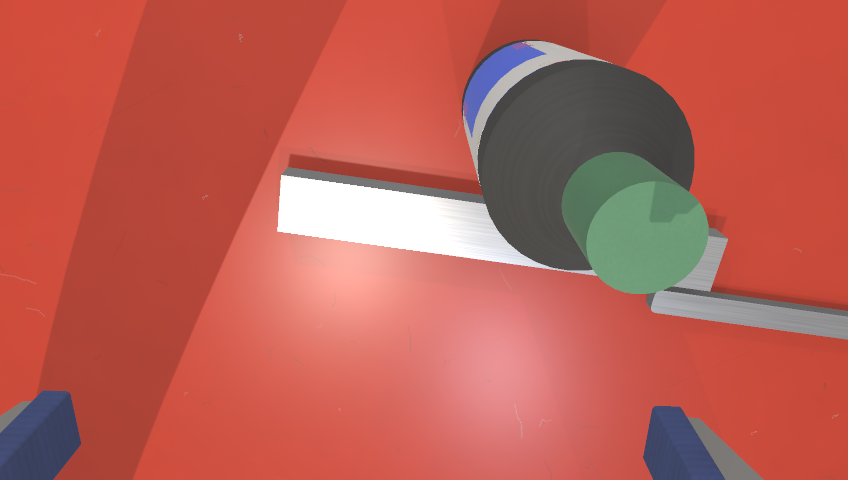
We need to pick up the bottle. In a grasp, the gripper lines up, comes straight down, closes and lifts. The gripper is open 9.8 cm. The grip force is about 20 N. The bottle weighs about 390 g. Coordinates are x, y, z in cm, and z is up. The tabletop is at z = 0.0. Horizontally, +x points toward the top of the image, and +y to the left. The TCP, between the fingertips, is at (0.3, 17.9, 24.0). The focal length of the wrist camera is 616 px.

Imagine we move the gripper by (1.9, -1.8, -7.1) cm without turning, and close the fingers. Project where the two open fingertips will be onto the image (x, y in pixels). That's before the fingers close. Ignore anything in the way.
(272, 193) and (638, 202)

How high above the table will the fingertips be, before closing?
16.9 cm

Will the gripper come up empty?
Yes
